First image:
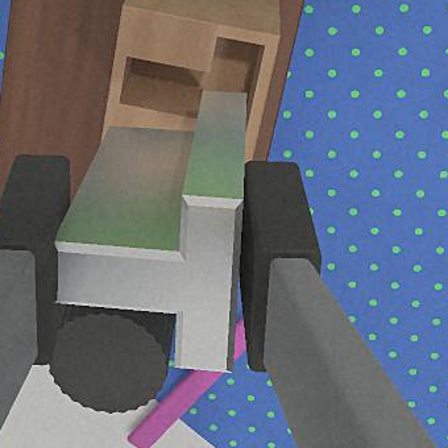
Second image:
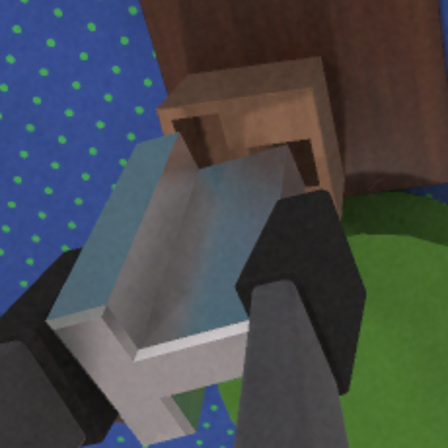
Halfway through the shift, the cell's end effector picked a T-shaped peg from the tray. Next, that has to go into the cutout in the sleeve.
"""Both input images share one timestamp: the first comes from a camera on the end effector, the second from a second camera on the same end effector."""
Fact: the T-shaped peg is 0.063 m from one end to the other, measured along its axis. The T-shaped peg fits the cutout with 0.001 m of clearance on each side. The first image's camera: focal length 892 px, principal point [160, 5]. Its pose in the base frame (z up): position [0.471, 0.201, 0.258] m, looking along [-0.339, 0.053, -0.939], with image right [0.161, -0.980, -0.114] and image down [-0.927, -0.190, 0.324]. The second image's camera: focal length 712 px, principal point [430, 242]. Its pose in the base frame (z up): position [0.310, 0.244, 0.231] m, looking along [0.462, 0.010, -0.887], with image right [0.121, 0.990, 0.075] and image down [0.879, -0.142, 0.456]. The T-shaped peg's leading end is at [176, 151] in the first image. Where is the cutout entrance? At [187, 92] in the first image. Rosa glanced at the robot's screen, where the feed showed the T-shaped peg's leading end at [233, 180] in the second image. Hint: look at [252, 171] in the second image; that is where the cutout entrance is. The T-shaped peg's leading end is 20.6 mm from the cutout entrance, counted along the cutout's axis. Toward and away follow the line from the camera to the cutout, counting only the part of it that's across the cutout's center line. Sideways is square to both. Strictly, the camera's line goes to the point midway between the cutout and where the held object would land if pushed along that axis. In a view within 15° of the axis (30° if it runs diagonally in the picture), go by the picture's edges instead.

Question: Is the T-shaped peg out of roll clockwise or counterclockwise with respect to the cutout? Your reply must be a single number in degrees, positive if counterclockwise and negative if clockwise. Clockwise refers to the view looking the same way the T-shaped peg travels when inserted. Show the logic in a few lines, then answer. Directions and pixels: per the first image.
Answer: Across its tip, its midline runs from [115, 147] to [238, 156]
Matched to the cutout, that would run from [115, 139] to [236, 164]
So it's rolled about 8° counterclockwise
=> 8
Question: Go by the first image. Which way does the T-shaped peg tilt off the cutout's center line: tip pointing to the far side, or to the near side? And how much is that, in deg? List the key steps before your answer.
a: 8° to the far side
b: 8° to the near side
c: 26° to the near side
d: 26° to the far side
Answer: Tip at [176, 151]
50 mm back along its center line: [152, 248]
If it were straight, that would be at [149, 282]
The difference has a component of 31.4 px to the near side
At about 4.63 px/mm, that's 31.4 / 4.63 = 6.8 mm
Its tail end leans asin(6.8 / 50) = 8° that way, so its tip points to the far side
=> a
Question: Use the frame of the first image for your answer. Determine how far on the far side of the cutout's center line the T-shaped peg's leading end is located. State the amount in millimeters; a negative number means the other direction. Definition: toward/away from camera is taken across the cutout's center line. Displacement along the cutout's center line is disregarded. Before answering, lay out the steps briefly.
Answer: The first image: tip at [176, 151], cutout at [187, 92]
The second image: tip at [233, 180], cutout at [252, 171]
Let g be the gap along the axis, d the offset away from the first image's camera, and s the offset to the right in the first image
s ≈ 0.2 mm
In the first image it looks 14.0 mm out along the axis: 0.42 g + 0.91 d = 14.0
In the second image it looks 3.8 mm out along the axis: 0.4 g - 0.78 d + 0.49 s = 3.8
Solving: g = 20.7 mm, d = 5.8 mm
=> 5.8
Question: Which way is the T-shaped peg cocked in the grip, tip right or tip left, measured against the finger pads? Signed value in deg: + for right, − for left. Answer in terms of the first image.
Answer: 5
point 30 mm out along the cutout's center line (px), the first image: [175, 148]
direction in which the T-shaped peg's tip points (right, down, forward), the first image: [0.10, -0.19, 0.98]
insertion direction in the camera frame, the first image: [0.11, -0.32, 0.94]
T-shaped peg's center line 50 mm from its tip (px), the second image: [198, 319]
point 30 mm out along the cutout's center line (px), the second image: [233, 219]
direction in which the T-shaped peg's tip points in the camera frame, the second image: [-0.10, -0.57, 0.82]
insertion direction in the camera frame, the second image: [-0.07, -0.46, 0.89]
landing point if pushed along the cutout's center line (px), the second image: [246, 150]
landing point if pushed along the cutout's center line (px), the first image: [183, 113]
